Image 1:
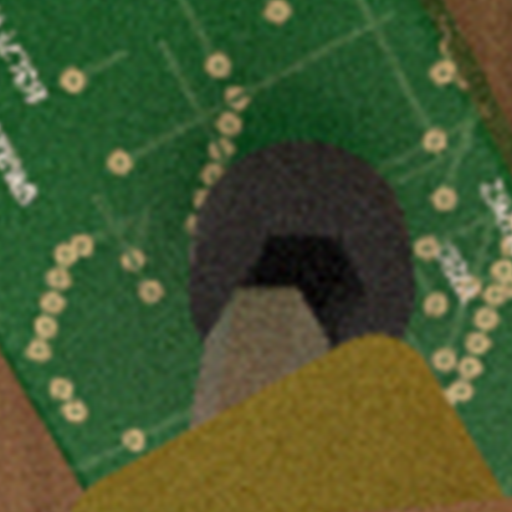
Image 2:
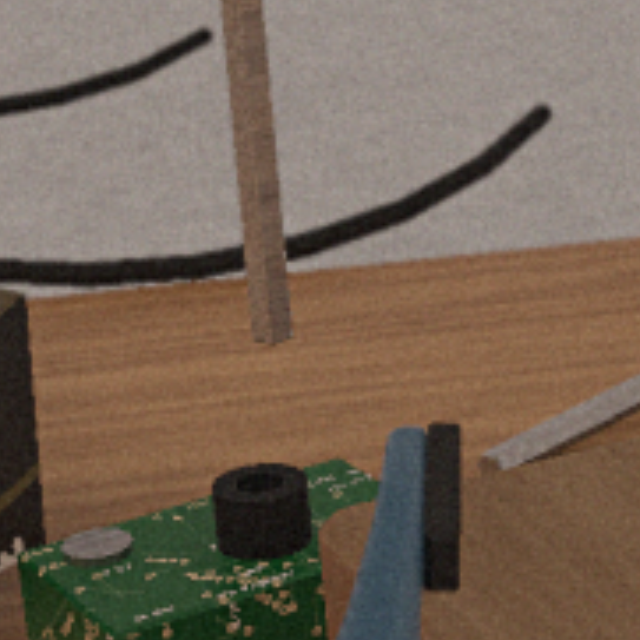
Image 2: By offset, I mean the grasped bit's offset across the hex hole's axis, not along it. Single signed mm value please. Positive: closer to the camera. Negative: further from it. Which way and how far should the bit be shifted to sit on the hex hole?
1.5

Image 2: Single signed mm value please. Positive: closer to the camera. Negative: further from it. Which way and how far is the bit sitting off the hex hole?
-1.5

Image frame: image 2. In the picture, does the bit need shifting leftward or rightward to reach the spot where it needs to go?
It needs shifting leftward.

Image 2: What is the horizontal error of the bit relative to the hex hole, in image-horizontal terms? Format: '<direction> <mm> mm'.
right 3.0 mm

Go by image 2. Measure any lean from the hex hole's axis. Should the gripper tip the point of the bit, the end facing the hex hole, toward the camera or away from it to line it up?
Away from it

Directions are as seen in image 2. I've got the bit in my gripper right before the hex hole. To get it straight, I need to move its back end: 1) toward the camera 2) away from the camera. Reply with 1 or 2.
1

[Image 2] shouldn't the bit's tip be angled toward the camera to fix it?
no
